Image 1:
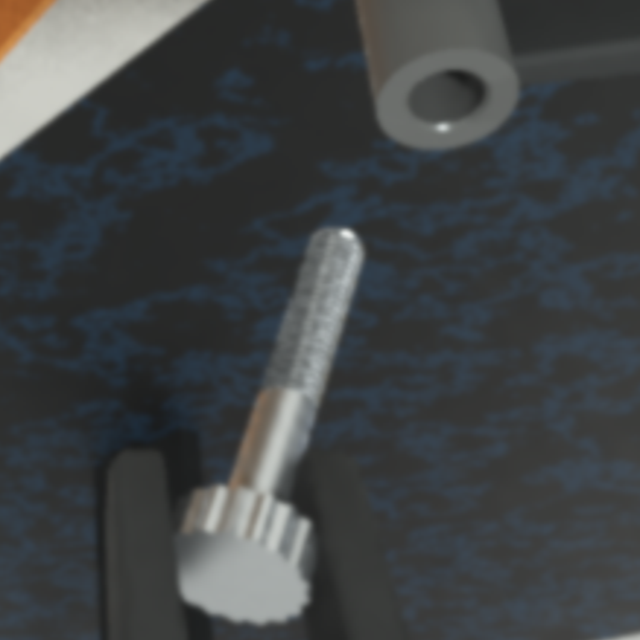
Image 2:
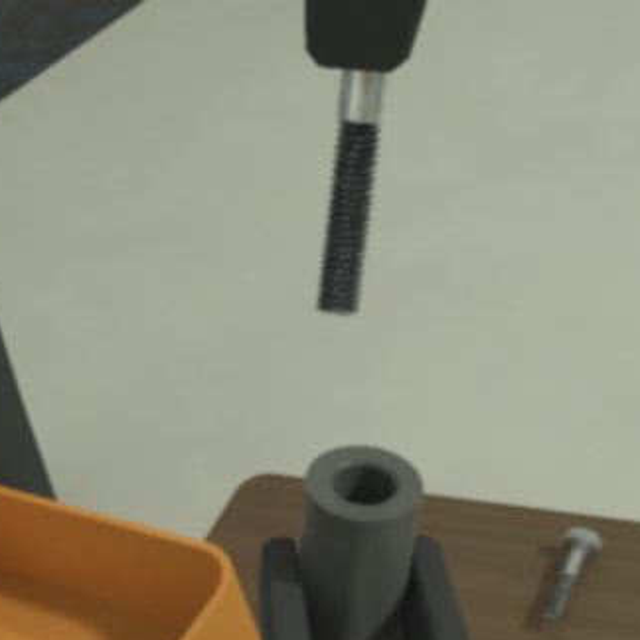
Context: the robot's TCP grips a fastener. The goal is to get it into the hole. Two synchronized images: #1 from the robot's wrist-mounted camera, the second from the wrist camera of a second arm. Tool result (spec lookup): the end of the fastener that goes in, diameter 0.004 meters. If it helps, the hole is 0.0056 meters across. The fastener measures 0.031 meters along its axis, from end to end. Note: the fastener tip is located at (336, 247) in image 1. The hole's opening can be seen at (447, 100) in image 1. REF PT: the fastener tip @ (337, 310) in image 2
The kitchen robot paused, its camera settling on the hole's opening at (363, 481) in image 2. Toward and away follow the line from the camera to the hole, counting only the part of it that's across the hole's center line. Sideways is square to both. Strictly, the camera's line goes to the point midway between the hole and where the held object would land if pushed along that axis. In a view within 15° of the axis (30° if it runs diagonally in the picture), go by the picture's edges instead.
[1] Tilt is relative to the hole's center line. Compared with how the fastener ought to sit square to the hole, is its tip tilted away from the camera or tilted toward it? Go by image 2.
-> Toward it
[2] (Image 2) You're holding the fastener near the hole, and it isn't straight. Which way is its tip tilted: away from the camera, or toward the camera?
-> toward
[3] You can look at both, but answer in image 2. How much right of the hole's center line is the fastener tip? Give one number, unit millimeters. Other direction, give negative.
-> -4
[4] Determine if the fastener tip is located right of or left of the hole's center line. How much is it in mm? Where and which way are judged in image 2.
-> Left, 4 mm
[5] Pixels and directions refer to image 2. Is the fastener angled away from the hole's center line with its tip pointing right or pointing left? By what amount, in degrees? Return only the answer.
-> Left, 1 degree
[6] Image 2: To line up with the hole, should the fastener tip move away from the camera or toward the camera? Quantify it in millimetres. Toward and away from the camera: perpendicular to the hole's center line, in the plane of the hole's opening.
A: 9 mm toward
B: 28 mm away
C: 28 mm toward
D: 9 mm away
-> A
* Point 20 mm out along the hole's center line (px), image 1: (491, 300)
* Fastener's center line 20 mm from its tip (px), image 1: (272, 450)
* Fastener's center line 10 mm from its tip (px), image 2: (351, 194)
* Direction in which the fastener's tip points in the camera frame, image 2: [-0.05, 0.92, 0.38]
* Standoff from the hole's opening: 12 mm
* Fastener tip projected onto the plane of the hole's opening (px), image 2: (326, 418)
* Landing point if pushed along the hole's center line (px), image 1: (320, 134)
